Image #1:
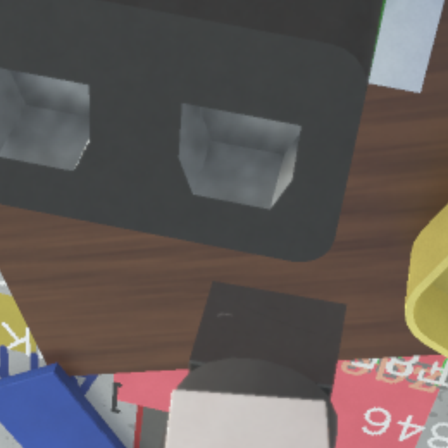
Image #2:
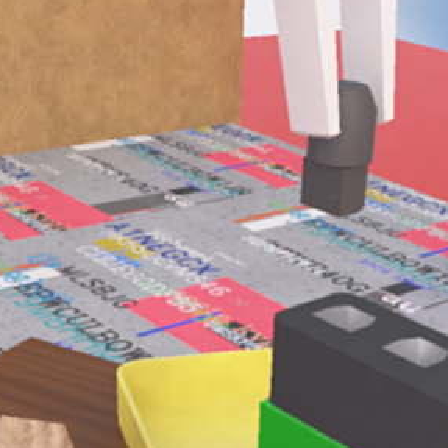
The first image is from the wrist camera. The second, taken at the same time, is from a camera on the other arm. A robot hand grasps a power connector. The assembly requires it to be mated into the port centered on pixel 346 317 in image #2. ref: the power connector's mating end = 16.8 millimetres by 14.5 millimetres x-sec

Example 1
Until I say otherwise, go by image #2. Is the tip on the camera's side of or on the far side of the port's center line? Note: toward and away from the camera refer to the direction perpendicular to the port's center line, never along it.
Far side

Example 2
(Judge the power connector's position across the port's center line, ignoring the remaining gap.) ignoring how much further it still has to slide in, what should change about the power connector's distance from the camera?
make it closer
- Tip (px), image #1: (274, 334)
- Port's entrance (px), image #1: (236, 159)
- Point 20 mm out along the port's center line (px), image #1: (210, 243)
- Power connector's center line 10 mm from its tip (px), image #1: (261, 389)
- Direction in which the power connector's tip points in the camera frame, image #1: [0.17, -0.76, 0.63]
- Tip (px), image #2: (335, 206)
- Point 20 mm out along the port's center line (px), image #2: (352, 257)
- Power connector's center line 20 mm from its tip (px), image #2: (340, 142)
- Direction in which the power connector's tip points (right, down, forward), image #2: [-0.07, 0.85, 0.53]
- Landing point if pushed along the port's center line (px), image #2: (327, 304)
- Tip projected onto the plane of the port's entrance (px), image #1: (307, 186)
